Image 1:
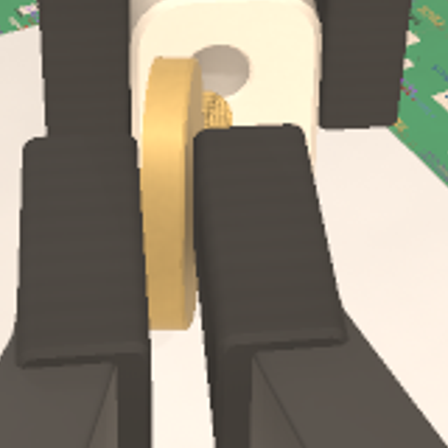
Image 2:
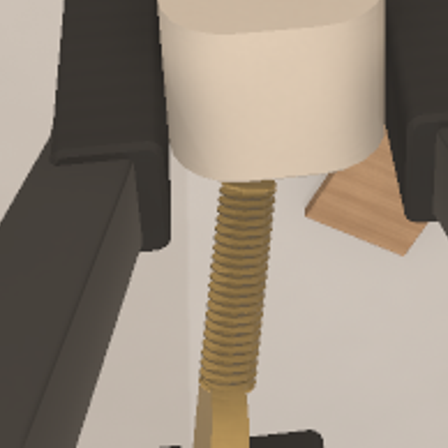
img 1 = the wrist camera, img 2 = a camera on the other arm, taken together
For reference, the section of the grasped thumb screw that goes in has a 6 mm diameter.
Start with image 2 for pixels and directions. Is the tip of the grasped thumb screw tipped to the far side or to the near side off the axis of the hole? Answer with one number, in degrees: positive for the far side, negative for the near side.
24

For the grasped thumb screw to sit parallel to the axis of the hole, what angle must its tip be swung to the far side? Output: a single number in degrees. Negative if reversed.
-24
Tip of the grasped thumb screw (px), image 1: (205, 117)
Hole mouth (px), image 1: (217, 74)
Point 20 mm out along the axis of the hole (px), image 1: (235, 192)
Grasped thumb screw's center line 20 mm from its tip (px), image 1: (184, 166)
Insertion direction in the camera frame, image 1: [-0.14, -0.48, 0.86]
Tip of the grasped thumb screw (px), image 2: (248, 180)
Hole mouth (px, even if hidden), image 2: (265, 115)
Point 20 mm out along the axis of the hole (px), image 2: (273, 269)
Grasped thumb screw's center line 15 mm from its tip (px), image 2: (232, 328)
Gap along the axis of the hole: 7.7 mm
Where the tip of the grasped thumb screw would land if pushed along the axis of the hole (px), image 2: (245, 118)
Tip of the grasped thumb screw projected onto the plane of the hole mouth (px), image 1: (199, 74)
